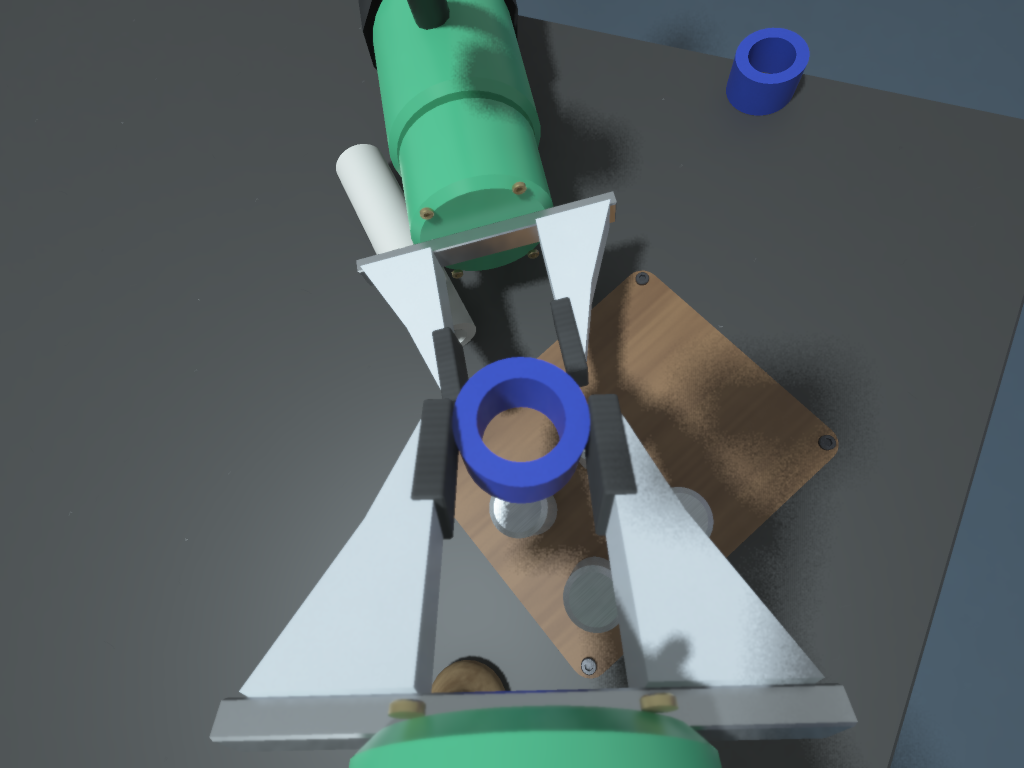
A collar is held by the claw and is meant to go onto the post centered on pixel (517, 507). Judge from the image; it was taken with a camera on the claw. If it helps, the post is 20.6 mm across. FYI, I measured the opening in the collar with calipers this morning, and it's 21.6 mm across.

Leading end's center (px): (521, 443)
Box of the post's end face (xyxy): [493, 483, 541, 532]
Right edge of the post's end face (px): (541, 507)
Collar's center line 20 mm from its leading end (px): (520, 418)
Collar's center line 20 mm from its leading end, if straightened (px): (508, 431)
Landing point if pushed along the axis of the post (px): (537, 459)
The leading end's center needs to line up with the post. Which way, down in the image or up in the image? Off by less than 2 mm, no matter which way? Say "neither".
Down
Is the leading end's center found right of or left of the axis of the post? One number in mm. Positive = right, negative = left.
+7.3
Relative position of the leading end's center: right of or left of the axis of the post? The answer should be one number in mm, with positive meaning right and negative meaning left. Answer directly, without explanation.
+7.3
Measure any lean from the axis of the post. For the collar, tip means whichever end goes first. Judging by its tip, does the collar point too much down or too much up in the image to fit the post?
down
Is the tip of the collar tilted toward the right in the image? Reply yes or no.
no
